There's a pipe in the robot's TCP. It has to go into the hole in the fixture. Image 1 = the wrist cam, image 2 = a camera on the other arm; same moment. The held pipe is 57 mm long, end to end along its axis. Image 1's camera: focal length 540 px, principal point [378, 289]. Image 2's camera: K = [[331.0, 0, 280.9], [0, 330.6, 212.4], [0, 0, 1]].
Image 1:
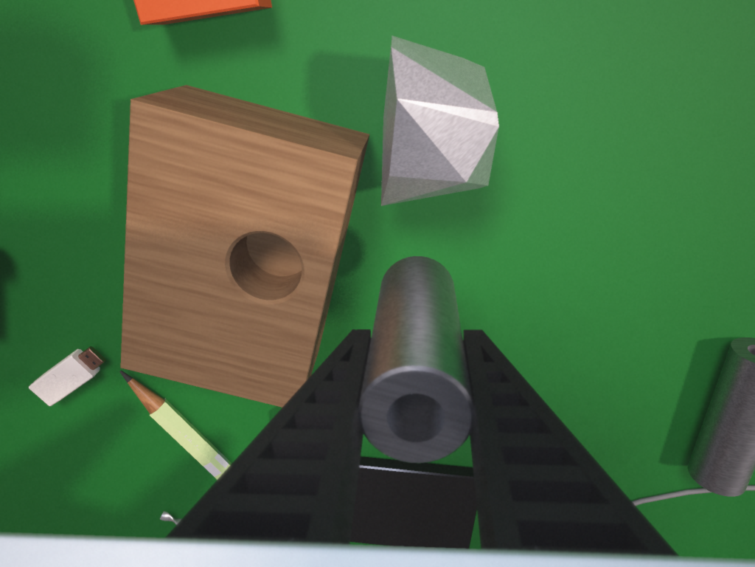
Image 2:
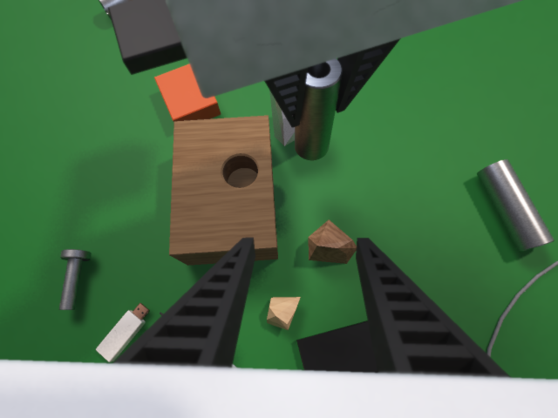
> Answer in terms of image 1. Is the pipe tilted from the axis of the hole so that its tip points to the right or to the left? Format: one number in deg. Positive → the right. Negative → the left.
1.2
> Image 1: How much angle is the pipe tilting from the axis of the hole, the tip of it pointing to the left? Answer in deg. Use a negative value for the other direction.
-1.2
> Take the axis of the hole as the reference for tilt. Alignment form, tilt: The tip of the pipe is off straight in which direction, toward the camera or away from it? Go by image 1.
The tip is off straight by 3.8° away from the camera.
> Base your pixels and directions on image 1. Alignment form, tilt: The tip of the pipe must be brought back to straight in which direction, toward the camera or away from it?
The tip must be brought back 3.8° toward the camera.
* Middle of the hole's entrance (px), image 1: [264, 268]
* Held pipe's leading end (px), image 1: [417, 291]
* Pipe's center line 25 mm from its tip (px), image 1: [416, 333]
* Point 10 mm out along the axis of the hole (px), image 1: [254, 284]
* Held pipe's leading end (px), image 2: [311, 145]
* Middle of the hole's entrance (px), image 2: [240, 170]
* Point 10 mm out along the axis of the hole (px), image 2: [237, 163]
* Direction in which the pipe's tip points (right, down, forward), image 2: [0.03, 0.37, 0.93]
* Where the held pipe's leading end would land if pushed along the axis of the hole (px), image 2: [310, 152]
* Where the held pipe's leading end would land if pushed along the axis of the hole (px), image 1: [417, 278]
